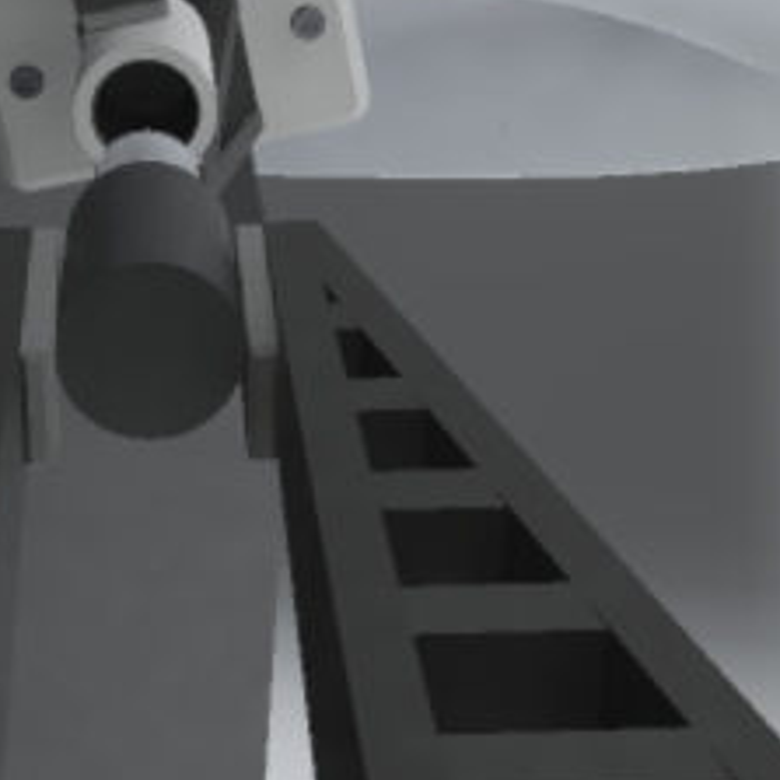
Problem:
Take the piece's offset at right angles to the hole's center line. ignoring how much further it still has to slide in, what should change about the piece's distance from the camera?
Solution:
make it closer
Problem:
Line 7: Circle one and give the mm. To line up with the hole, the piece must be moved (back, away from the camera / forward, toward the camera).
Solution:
Forward, toward the camera, 1.9 mm
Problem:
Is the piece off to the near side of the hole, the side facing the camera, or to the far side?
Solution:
far
